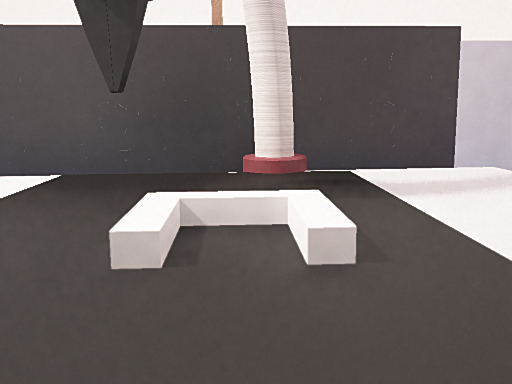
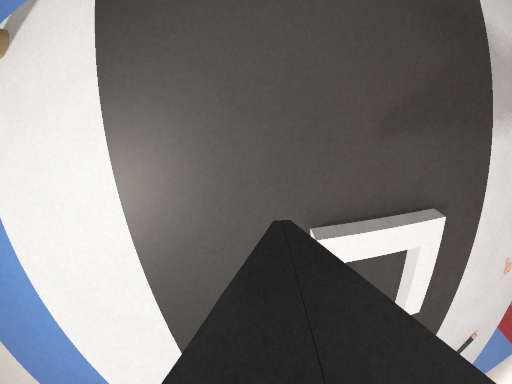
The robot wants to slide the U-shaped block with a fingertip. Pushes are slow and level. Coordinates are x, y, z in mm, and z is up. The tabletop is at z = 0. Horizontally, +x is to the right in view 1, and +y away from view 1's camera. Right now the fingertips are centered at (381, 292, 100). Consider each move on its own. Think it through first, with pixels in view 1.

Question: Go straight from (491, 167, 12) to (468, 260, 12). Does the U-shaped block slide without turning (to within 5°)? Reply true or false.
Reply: Center of mass: (234, 218)
Path: (241, 224) to (217, 199)
The line of the push goes through the center of mass.
That leaves almost no lever to turn it.
Answer: true

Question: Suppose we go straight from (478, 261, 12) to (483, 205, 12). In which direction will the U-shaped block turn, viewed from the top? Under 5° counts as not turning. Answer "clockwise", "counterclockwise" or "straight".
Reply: Center of mass: (234, 218)
Path: (229, 198) to (232, 212)
Looking along the push, its line passes 1 mm right of the center of mass.
That leaves almost no lever to turn it.
Answer: straight

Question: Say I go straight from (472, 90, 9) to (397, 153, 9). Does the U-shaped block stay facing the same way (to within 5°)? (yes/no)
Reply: Center of mass: (234, 218)
Path: (199, 262) to (89, 234)
Looking along the push, its line passes 86 mm left of the center of mass.
Pushing on the left turns it clockwise.
Answer: no

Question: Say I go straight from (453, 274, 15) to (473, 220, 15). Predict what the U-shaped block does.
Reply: Center of mass: (234, 218)
Path: (200, 192) to (219, 204)
Looking along the push, its line passes 2 mm right of the center of mass.
That leaves almost no lever to turn it.
Answer: It slides along with almost no turn.
